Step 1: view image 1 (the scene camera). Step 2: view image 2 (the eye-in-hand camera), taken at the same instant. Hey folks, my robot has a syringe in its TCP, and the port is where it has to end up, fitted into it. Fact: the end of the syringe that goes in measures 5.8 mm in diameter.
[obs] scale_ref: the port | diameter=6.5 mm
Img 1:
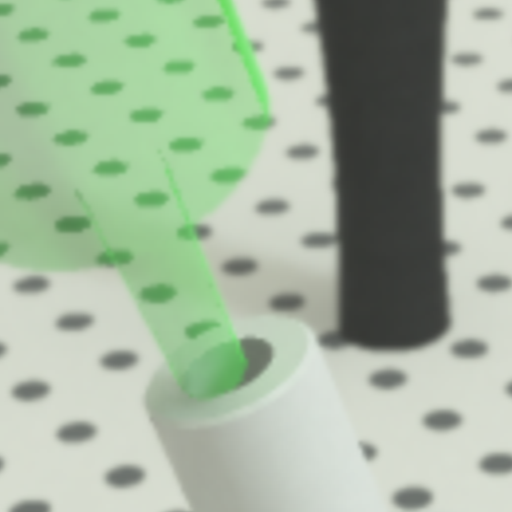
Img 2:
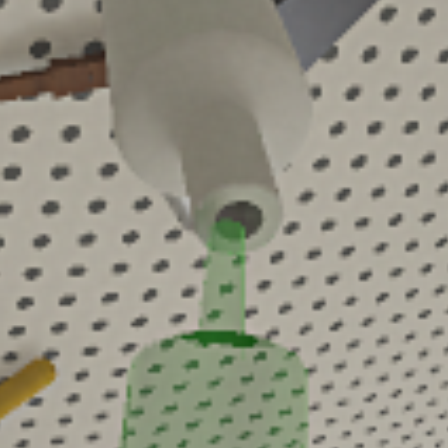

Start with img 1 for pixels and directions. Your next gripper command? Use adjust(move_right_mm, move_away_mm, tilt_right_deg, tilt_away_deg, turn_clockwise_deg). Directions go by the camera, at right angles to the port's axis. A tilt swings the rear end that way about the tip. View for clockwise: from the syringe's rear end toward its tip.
adjust(1.1, 1.6, 1, 16, 0)
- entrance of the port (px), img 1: (227, 366)
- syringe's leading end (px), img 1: (212, 371)
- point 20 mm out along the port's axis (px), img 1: (120, 117)
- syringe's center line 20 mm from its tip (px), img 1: (117, 168)
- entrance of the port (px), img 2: (239, 220)
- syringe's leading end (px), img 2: (226, 231)
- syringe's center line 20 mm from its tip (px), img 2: (219, 361)
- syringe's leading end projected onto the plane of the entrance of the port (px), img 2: (225, 226)
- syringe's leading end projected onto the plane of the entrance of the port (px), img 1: (217, 384)
